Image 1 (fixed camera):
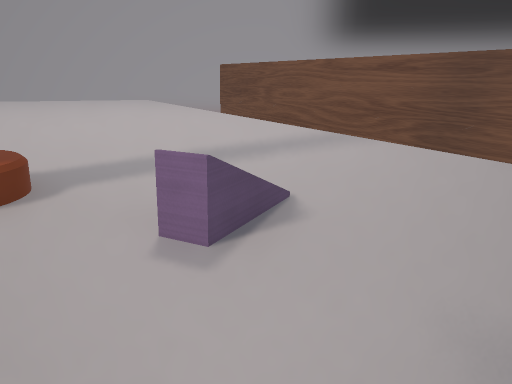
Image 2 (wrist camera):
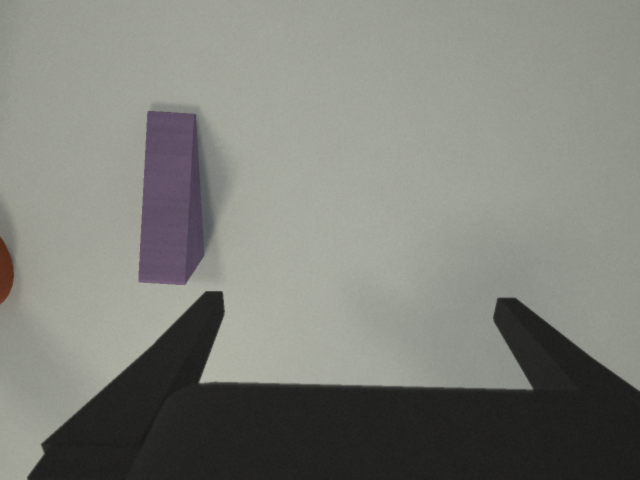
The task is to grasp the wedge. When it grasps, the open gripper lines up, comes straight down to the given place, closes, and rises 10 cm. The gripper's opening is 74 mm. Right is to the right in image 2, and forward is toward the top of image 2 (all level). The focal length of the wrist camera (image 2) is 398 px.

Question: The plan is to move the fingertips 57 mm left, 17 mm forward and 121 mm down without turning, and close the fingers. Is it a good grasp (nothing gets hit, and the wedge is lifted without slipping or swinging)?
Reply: No.

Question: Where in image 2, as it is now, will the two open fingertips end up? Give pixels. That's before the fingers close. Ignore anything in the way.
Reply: (169, 153) and (306, 156)

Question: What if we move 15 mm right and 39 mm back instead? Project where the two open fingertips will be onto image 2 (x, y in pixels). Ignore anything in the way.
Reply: (284, 408) and (523, 414)

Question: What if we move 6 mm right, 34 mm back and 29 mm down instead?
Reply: (266, 338) and (464, 343)
